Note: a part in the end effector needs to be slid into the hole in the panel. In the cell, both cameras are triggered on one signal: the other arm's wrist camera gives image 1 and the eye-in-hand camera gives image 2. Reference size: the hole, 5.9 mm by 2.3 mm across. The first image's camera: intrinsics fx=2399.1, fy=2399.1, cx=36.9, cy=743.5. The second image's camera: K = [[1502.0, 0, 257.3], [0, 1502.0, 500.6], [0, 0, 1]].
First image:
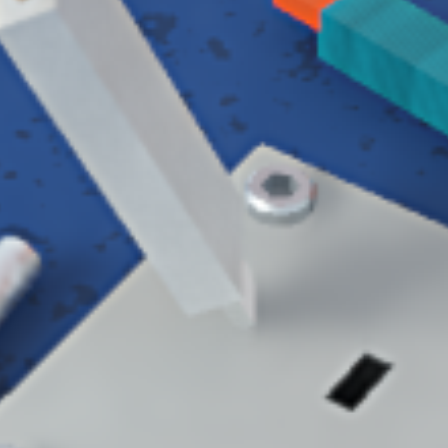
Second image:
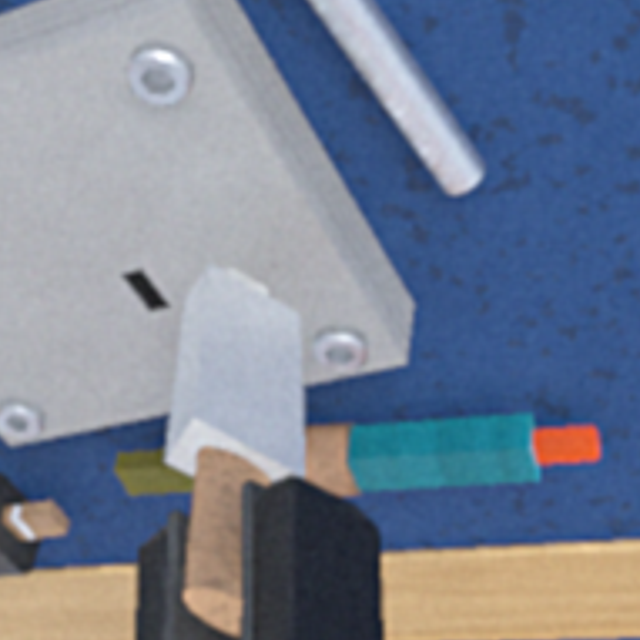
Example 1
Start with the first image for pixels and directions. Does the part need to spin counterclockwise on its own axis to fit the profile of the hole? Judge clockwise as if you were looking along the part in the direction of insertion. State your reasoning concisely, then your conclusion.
Across its tip, its midline runs from (242, 310) to (255, 307)
Matched to the hole, that would run from (243, 307) to (254, 310)
So it's rolled about 33° counterclockwise
Final answer: No
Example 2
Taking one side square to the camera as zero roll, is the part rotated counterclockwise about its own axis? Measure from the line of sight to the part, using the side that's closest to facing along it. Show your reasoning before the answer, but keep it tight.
Across its tip, its midline runs from (242, 310) to (255, 307)
Square to the camera, that would run from (243, 312) to (254, 305)
So it's rolled about 24° clockwise
Final answer: No
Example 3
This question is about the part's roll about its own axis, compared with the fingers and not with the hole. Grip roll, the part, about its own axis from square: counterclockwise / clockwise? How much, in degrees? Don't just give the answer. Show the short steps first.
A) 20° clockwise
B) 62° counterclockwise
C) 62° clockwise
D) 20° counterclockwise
Across its tip, its midline runs from (242, 310) to (255, 307)
Square in the fingers, that would run from (242, 308) to (254, 308)
So it's rolled about 20° counterclockwise
Final answer: D
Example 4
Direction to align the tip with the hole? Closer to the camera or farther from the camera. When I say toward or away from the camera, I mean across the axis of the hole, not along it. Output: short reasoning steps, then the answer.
The first image: tip at (248, 308), hole at (359, 381)
The second image: tip at (243, 280), hole at (146, 290)
Let g be the gap along the axis, d the offset away from the first image's camera, and s the offset to the right in the first image
s ≈ -9.5 mm
In the first image it looks 5.1 mm out along the axis: 0.7 g + 0.71 d + 0.02 s = 5.1
In the second image it looks 9.7 mm across the axis (right is positive): 0.94 d - 0.34 s = 9.7
Solving: g = 0.6 mm, d = 6.9 mm
Final answer: Closer
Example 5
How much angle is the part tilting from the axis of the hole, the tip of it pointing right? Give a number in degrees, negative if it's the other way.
25
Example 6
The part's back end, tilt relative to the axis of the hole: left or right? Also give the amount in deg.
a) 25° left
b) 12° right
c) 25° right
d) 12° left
a
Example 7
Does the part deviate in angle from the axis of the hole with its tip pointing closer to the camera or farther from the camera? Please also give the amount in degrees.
8° farther
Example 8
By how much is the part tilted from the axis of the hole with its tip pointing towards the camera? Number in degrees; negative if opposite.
-8
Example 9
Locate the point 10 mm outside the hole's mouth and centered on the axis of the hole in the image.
(369, 291)
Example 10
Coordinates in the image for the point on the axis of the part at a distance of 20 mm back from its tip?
(148, 153)
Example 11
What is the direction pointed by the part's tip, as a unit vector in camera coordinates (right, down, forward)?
[0.45, 0.46, 0.76]
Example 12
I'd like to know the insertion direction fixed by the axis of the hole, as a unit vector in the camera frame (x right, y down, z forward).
[0.03, 0.58, 0.81]
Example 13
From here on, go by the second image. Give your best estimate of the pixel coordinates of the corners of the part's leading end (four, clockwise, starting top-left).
(231, 267), (261, 284), (256, 293), (226, 275)
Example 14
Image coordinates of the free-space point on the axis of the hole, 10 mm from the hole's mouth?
(128, 360)
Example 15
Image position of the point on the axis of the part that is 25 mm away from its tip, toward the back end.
(239, 386)
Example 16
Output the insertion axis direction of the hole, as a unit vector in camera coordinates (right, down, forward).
[0.15, -0.82, 0.56]
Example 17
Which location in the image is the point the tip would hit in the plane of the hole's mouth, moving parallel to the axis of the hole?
(244, 275)
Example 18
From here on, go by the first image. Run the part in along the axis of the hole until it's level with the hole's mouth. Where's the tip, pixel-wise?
(248, 314)
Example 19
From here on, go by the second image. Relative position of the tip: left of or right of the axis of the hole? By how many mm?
10.0 mm right
